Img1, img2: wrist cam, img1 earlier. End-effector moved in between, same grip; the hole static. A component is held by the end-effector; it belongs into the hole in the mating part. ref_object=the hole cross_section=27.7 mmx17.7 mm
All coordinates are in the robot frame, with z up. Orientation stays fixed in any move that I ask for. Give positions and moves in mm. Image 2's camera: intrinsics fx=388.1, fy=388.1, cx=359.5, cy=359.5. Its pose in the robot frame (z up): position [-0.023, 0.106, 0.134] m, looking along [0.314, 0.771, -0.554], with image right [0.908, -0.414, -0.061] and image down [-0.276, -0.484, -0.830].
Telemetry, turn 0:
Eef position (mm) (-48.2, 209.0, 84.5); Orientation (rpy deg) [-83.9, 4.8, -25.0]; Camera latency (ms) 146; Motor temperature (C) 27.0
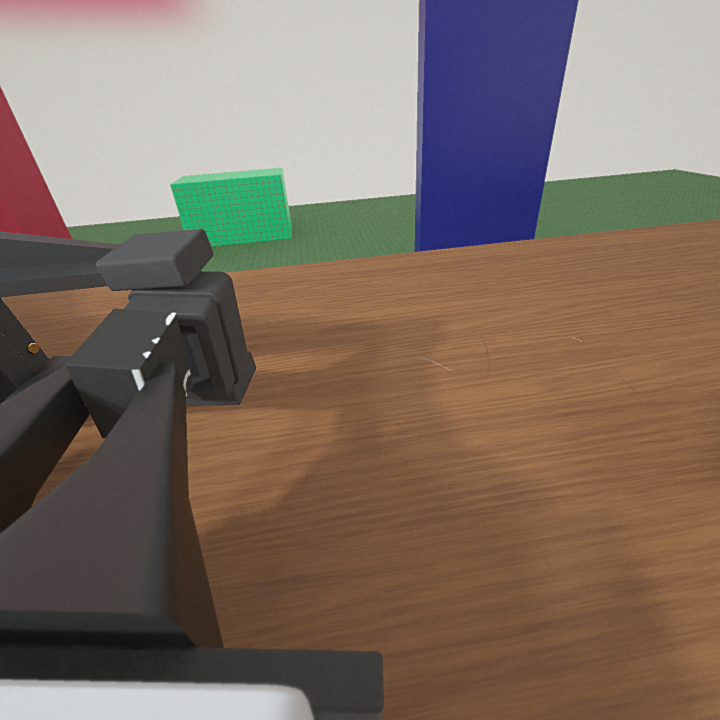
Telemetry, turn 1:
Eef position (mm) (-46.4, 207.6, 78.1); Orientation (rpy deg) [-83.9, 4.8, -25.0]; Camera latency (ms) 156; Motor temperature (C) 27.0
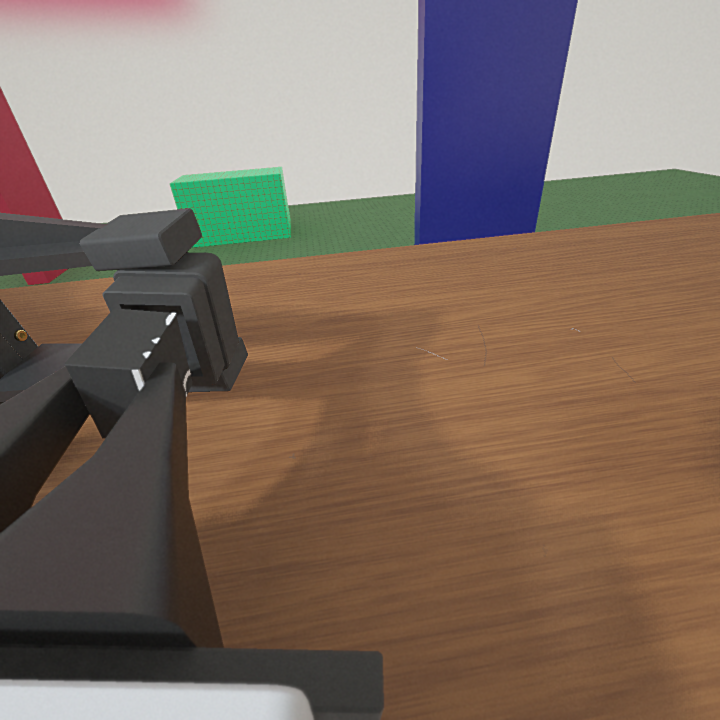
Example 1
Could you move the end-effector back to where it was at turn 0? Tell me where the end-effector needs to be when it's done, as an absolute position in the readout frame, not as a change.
(-48.2, 209.0, 84.5)
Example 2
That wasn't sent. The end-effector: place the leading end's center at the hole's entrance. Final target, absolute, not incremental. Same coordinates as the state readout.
(-44.8, 213.9, 76.1)
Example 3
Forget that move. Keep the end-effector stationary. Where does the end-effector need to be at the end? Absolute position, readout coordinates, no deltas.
(-46.4, 207.6, 78.1)
